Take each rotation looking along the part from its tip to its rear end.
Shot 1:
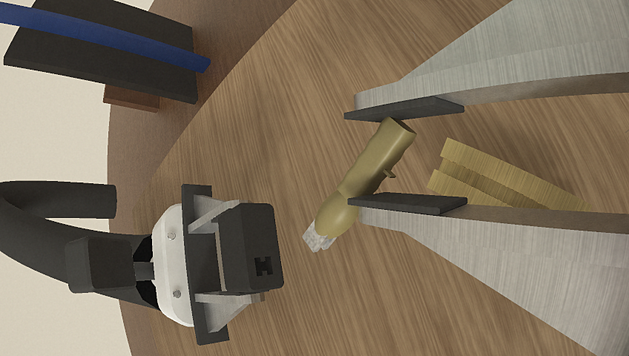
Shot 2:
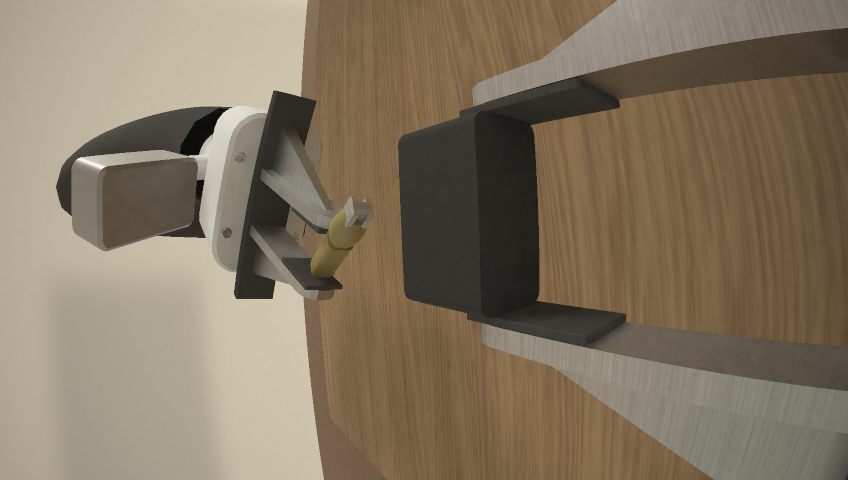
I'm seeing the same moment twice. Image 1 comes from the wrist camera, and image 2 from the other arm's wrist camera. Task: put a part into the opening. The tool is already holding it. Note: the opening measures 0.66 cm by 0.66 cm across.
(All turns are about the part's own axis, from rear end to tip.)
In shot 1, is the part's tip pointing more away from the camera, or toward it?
Away
